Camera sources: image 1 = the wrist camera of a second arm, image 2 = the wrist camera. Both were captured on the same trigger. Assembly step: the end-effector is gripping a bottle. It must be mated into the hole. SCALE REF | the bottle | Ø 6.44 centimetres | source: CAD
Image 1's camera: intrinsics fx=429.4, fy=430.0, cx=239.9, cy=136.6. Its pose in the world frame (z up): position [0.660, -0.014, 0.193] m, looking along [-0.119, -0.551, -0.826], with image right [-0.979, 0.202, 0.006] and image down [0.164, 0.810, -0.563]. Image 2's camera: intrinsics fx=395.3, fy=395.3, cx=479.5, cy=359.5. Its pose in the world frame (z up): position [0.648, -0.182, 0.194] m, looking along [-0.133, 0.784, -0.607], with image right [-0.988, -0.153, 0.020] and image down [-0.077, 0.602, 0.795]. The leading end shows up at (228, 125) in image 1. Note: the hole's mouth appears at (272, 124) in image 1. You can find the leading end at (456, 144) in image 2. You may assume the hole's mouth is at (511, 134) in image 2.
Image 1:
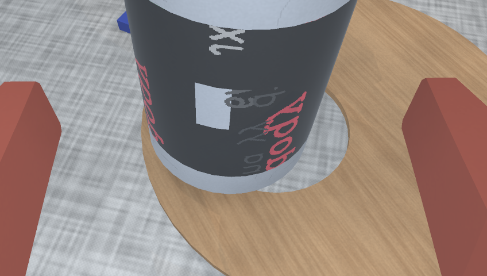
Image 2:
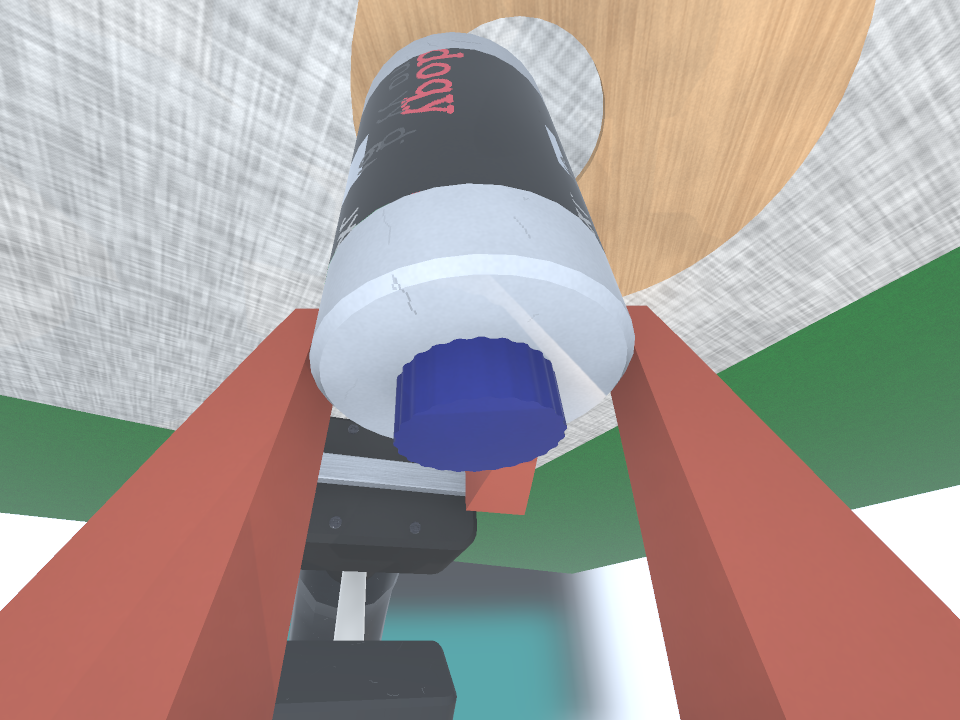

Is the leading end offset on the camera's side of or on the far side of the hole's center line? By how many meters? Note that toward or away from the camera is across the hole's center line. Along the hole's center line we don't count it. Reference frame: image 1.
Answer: camera's side, 0.008 m
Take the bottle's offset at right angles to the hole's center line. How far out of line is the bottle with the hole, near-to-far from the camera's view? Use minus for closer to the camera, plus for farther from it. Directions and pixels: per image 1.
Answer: -8 mm
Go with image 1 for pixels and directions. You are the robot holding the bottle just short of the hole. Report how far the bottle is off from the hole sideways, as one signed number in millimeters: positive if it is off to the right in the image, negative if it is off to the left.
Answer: -19 mm
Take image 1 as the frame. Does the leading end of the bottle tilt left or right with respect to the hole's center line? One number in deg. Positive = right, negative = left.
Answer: -4
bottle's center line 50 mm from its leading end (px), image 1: (236, 34)
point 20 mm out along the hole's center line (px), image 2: (516, 160)
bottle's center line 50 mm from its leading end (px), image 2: (463, 231)
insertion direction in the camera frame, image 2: [-0.02, -0.79, 0.61]
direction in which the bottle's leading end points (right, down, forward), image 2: [-0.08, -0.81, 0.58]
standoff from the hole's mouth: 0.008 m
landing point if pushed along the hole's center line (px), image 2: (456, 134)
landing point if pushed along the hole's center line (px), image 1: (229, 136)
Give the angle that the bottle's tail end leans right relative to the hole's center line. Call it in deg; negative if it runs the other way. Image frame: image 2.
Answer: 3
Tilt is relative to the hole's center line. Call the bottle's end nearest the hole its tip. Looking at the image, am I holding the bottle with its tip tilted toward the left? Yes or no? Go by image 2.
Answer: Yes
